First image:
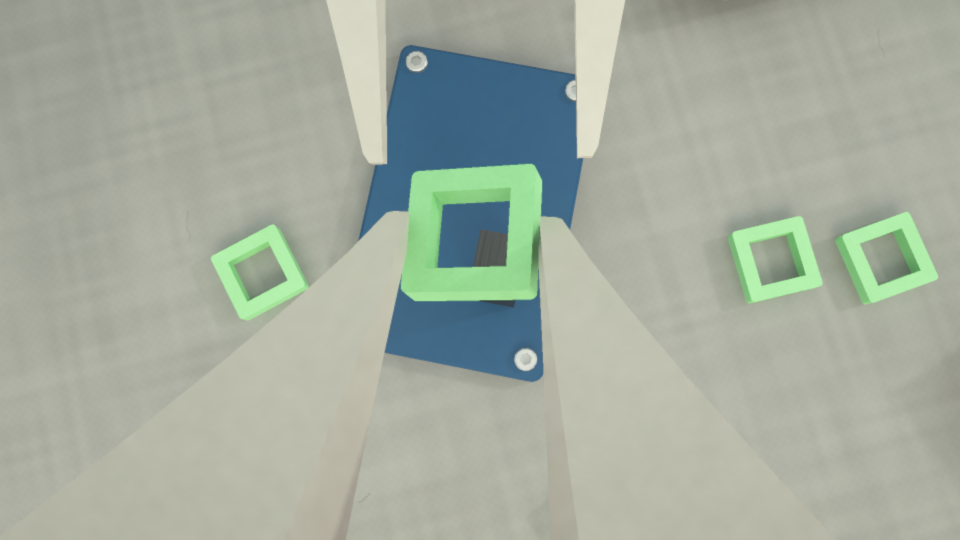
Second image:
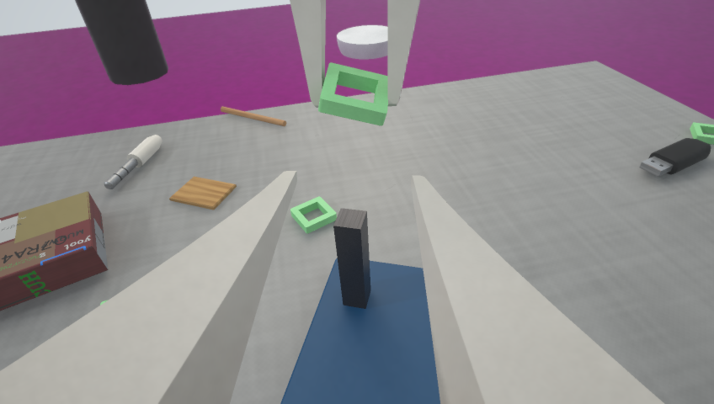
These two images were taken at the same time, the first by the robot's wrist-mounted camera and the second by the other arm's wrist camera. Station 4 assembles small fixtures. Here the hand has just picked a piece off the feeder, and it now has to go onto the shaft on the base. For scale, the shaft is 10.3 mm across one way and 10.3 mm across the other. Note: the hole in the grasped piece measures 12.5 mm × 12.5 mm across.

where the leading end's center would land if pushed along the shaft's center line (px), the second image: [360, 209]

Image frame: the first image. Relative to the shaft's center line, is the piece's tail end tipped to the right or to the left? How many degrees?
15° left

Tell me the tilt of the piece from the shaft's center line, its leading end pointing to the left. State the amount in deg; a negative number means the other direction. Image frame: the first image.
-15

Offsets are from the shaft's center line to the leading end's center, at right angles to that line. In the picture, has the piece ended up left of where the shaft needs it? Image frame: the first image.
Yes

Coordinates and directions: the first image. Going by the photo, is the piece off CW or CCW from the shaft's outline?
It's off 9° CCW.

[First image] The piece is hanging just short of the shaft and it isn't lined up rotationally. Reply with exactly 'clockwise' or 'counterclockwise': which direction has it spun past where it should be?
counterclockwise
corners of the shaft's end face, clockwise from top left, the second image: [340, 208], [366, 211], [360, 229], [333, 225]
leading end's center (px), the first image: [477, 239]

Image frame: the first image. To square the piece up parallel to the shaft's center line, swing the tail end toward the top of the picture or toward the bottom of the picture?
down
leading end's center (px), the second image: [353, 100]
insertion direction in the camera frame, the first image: [0.02, 0.15, 0.99]
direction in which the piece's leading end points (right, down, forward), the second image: [-0.20, 0.63, 0.75]
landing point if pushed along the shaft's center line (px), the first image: [482, 279]
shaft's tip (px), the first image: [499, 256]
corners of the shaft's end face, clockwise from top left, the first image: [480, 229], [527, 238], [518, 285], [471, 275]
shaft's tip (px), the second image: [350, 218]

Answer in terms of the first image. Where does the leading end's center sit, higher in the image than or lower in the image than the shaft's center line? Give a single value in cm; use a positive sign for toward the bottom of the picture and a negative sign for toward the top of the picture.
+0.47

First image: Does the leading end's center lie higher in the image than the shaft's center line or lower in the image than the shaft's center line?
lower
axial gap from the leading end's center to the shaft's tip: 4.47 cm

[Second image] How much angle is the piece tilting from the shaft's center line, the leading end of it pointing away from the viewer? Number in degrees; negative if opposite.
+12

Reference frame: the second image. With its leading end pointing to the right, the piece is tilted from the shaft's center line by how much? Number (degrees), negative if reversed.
-14

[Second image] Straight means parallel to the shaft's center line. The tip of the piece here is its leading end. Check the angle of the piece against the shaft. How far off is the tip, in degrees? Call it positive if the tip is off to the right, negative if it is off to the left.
-14°

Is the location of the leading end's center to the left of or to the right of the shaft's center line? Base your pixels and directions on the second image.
right
